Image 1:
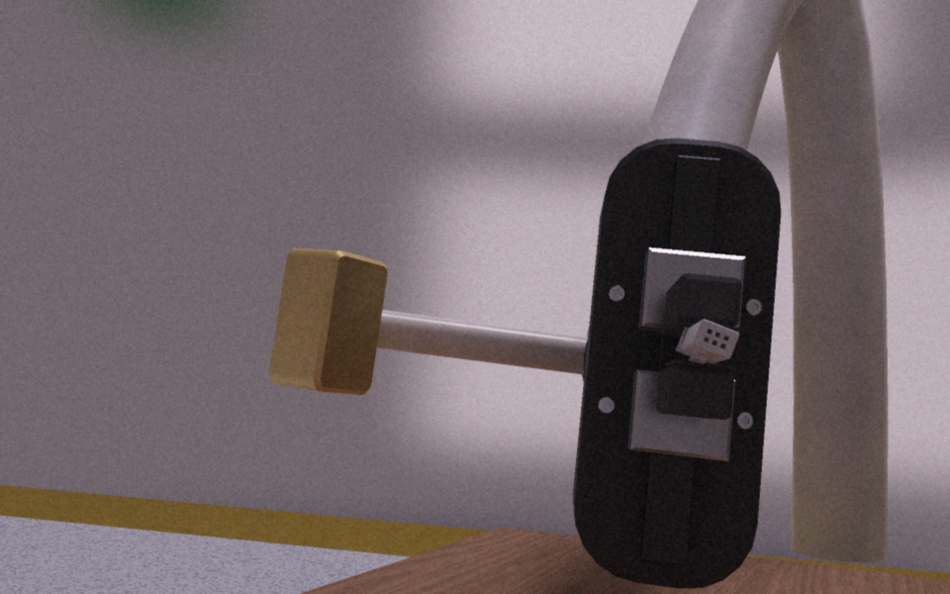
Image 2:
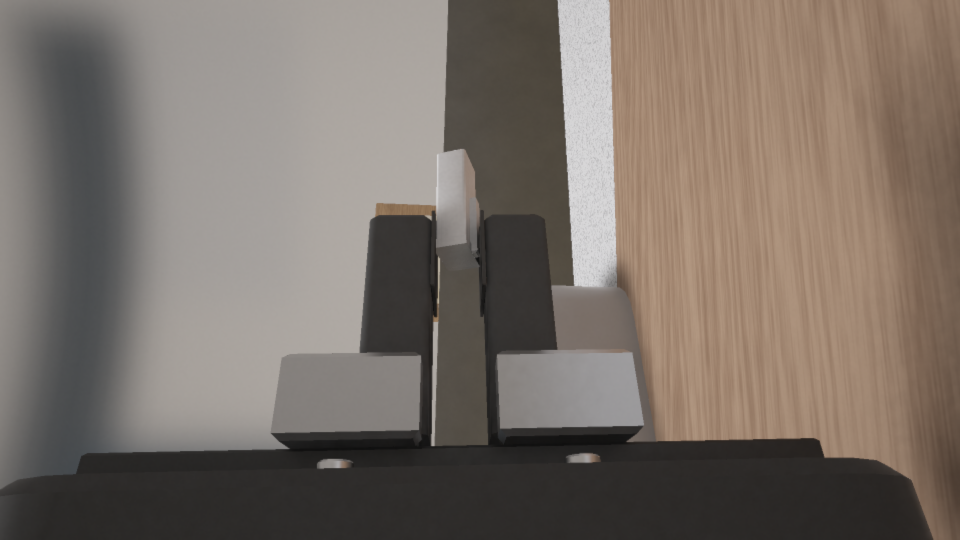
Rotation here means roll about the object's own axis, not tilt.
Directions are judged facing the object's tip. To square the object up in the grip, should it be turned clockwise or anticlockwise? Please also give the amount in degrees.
Anticlockwise, 17 degrees
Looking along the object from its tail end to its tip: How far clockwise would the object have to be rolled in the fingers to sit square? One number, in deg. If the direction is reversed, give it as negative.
17
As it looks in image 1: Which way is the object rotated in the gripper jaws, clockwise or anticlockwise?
Clockwise
